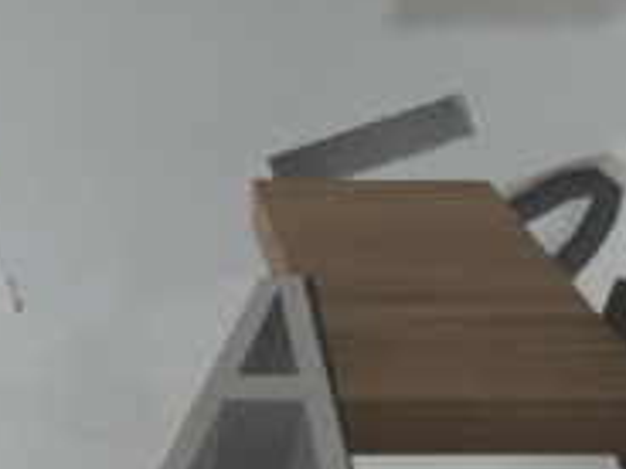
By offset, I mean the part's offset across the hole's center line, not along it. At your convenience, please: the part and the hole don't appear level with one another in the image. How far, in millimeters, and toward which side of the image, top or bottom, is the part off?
Toward the top, 3 mm
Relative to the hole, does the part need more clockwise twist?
No.
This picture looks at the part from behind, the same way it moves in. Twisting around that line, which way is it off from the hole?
Clockwise.
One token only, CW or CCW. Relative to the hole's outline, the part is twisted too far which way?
CW
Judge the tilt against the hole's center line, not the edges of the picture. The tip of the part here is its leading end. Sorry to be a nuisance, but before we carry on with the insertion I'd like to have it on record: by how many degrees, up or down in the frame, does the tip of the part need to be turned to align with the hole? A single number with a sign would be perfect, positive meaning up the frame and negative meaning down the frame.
-2°
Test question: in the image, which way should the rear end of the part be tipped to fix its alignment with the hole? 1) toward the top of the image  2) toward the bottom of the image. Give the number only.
1
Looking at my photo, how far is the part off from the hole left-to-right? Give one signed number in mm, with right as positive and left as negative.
-9 mm
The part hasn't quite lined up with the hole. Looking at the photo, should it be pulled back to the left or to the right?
It should be pulled back to the right.
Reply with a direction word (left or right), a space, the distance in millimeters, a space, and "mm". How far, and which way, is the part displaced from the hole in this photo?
left 9 mm
